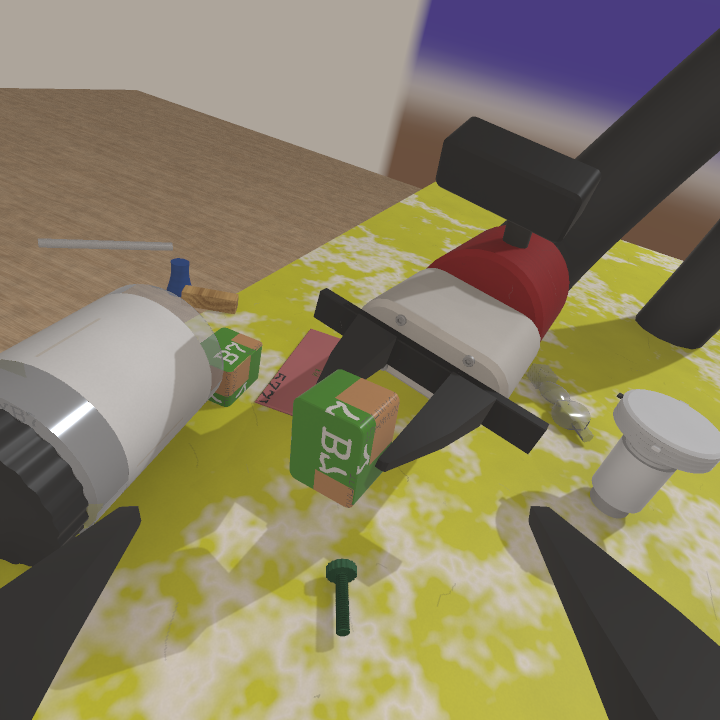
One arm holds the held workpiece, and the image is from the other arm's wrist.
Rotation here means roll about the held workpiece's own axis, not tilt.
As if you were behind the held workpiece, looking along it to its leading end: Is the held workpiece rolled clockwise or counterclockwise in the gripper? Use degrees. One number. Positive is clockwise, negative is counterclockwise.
12
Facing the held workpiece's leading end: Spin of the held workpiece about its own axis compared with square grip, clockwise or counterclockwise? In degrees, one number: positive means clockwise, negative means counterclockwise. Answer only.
-12
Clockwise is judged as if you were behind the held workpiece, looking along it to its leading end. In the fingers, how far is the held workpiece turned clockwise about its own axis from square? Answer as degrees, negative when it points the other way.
12
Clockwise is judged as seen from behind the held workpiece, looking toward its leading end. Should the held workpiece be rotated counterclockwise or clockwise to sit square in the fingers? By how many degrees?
12 degrees counterclockwise
